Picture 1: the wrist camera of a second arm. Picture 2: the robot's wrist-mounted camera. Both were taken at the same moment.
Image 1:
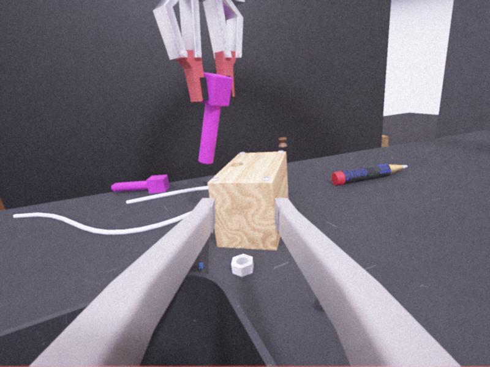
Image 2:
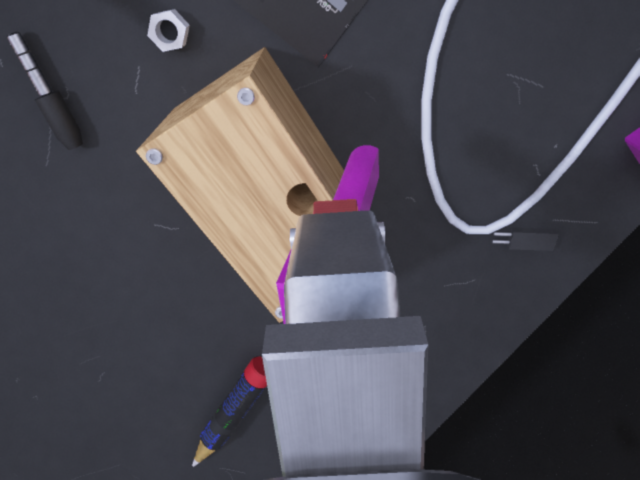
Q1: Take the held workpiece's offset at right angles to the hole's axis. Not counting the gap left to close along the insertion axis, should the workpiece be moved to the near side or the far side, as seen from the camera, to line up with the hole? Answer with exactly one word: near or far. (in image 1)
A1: near

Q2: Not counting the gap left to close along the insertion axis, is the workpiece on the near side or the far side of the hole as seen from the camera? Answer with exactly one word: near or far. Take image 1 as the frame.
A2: far

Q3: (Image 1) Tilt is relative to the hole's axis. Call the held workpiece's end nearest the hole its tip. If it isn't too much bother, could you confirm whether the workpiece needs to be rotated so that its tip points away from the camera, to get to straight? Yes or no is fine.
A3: No

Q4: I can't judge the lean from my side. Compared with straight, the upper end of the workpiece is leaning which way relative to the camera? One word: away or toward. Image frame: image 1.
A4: toward

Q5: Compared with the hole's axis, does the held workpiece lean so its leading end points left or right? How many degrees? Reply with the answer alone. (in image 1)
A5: 15 degrees left

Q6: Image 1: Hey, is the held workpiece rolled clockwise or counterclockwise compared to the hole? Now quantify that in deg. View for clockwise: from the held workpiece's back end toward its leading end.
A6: 28 degrees clockwise

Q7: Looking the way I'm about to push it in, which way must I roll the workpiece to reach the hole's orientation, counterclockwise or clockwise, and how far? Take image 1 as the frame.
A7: Counterclockwise, 28°.
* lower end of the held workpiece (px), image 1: (205, 161)
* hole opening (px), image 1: (236, 164)
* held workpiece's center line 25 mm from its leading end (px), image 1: (208, 138)
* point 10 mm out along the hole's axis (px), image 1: (234, 155)
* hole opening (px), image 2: (304, 200)
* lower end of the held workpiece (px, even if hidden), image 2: (368, 161)
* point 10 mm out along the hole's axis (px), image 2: (304, 210)
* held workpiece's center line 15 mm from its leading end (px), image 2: (361, 181)
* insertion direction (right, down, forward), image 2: [0.00, -0.49, 0.87]
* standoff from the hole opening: 4.7 mm
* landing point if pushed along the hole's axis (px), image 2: (367, 157)
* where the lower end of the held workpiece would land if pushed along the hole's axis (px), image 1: (206, 166)

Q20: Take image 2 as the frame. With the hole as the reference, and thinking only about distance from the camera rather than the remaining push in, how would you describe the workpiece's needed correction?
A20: Further from the camera

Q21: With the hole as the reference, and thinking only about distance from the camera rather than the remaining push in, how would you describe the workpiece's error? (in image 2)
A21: Closer to the camera than the target
